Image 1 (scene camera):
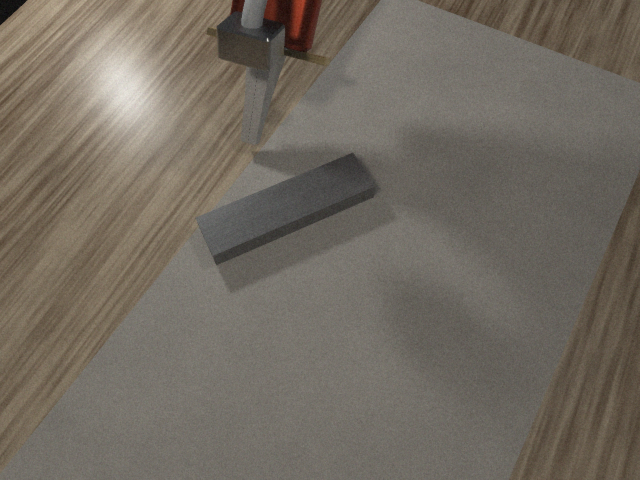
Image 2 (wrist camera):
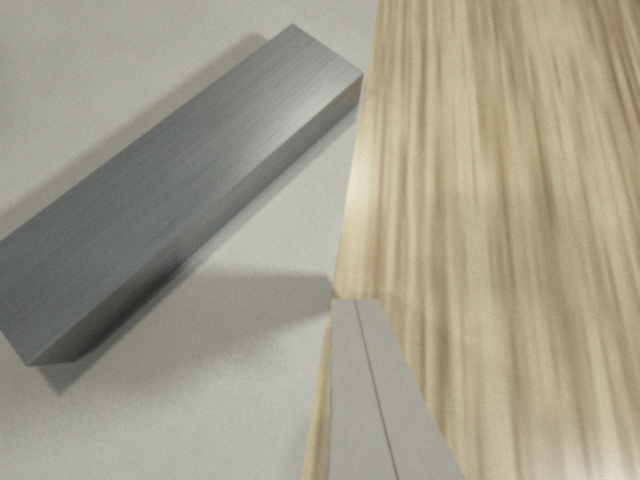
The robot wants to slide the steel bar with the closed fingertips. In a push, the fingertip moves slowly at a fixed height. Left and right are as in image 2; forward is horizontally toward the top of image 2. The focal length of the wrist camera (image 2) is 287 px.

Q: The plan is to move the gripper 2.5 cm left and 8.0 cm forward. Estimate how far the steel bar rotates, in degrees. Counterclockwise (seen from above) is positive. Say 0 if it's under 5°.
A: 20

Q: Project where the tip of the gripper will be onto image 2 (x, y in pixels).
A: (280, 91)

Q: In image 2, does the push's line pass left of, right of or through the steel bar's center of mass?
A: Right of it

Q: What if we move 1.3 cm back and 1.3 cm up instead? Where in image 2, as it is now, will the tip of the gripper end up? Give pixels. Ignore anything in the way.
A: (361, 361)

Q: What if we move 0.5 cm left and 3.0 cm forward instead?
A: (333, 213)
